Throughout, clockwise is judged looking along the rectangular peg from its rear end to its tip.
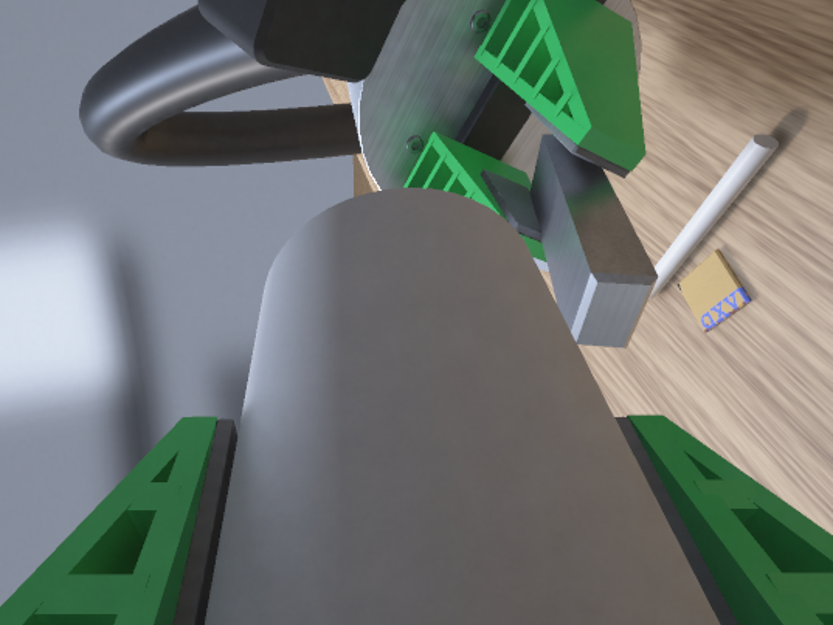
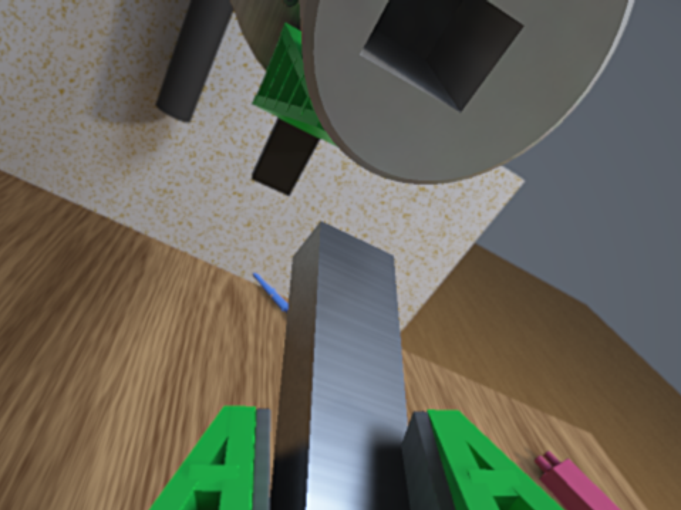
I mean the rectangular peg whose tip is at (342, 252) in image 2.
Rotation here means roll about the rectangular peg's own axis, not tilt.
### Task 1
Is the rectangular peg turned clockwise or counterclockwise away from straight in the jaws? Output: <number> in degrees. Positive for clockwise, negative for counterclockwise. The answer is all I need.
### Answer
26
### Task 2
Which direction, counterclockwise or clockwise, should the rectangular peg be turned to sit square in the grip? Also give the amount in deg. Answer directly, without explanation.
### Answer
26 deg counterclockwise
